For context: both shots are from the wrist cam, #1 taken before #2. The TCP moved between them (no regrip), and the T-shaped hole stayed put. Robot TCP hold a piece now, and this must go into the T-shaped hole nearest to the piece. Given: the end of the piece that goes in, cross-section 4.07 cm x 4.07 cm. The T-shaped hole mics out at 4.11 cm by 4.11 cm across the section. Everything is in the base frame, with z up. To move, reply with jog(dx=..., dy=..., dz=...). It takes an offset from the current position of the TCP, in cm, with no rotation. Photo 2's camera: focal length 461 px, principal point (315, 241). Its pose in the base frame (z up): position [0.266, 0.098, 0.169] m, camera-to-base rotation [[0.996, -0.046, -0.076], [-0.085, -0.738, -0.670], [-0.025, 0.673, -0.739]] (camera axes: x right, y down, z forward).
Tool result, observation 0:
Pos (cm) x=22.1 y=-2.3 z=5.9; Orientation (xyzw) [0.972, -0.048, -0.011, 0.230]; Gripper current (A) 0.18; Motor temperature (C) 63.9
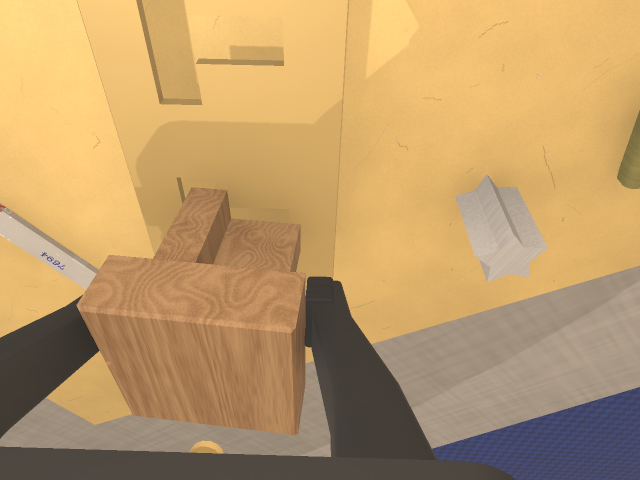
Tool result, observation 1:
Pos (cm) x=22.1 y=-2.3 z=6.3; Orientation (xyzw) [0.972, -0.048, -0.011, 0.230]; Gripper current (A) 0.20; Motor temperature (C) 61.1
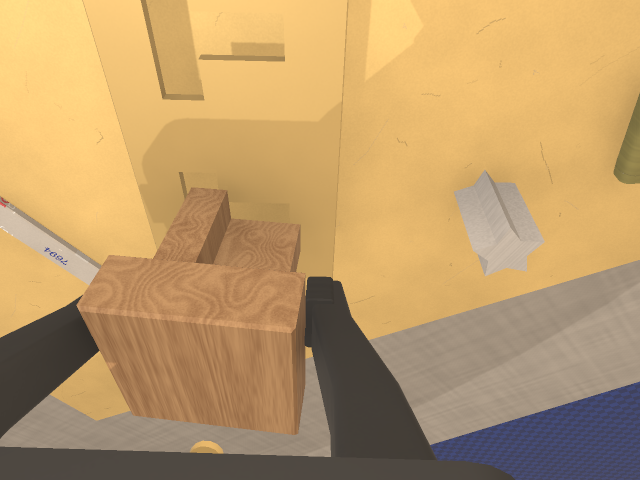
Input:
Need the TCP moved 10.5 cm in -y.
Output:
jog(dx=0.0, dy=-10.5, dz=0.0)
